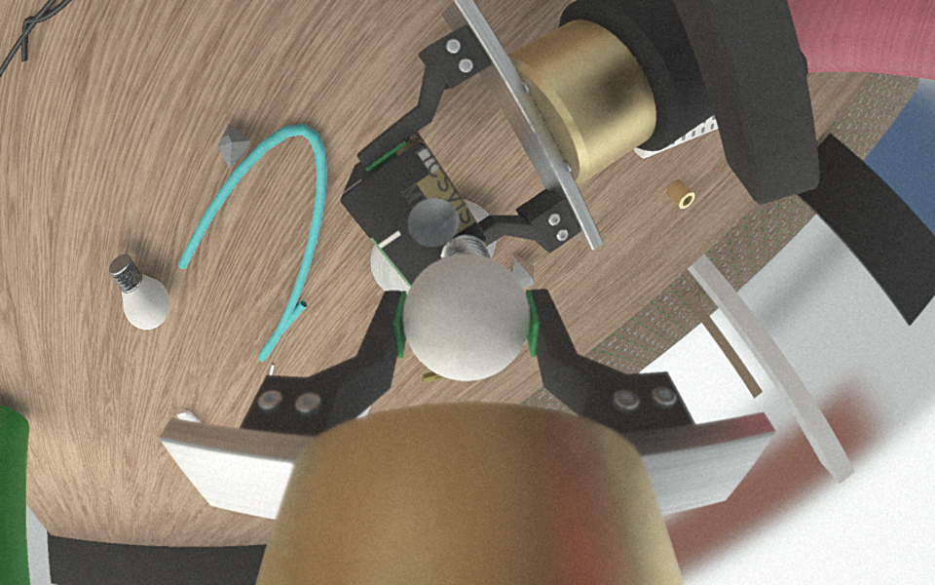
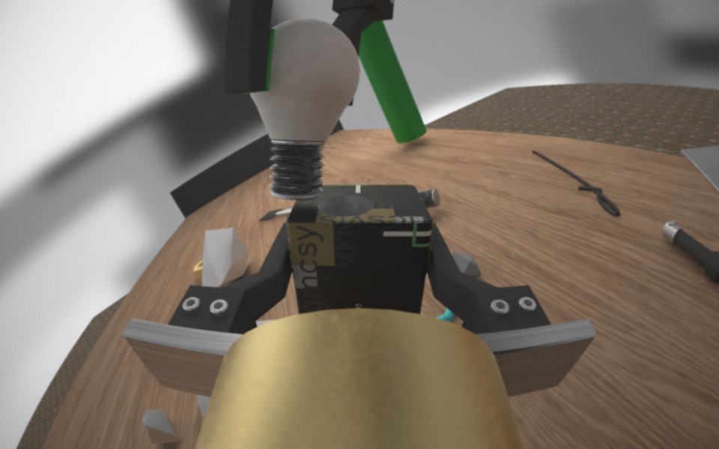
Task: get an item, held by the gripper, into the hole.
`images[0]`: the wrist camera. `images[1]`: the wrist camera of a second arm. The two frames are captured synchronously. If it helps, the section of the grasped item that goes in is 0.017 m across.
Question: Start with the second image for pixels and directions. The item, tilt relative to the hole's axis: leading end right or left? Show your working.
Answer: Leading end at [296, 194]
50 mm back along its center line: [307, 33]
If it were straight, that would be at [288, 27]
The difference has a component of 16.9 px right
At about 3.47 px/mm, that's 16.9 / 3.47 = 4.9 mm
Its back end leans asin(4.9 / 50) = 6° that way, so its leading end points left
Answer: Left
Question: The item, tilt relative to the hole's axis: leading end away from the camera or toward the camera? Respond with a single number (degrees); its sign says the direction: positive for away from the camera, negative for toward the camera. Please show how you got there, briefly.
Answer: If it were straight, the item would be seen about 70° from end-on
It's seen about 78° from end-on
Its back end leans 78 - 70 = 8° away from the camera, so its leading end points toward the camera
Answer: -8
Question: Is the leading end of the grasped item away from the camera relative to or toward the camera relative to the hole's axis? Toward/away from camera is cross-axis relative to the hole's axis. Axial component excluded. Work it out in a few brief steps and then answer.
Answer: The second image: leading end at [296, 194], hole at [345, 204]
The first image: leading end at [465, 256], hole at [433, 223]
Let g be the gap along the axis, d the offset away from the second image's camera, and s the offset to the right in the second image
s ≈ -15.3 mm
In the second image it looks 3.5 mm out along the axis: 0.93 g + 0.38 d + 0.03 s = 3.5
In the first image it looks 7.3 mm across the axis (right is positive): -0.91 d - 0.42 s = 7.3
Solving: g = 4.6 mm, d = -1.0 mm
Answer: Toward
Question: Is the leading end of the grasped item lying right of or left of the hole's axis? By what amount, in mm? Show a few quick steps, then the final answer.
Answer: Leading end at [296, 194], hole at [345, 204]
Gap along the axis ≈ 4.7 mm
Pushed straight in, it lands at [297, 208]
Its miss has a component of 48.3 px left
Scale that way ≈ 3.17 px/mm
Offset = 48.3 / 3.17 = 15.2 mm
Answer: Left, 15.2 mm
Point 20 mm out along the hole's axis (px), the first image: [440, 245]
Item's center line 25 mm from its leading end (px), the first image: [466, 293]
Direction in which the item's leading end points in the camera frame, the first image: [-0.01, -0.51, 0.86]
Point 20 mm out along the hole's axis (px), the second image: [344, 142]
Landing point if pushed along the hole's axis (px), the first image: [463, 250]
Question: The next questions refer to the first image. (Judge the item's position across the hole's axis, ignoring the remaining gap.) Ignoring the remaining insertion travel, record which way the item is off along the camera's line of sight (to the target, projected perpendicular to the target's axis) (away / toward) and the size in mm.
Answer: Away, 13.9 mm
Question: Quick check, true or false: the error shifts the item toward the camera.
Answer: False
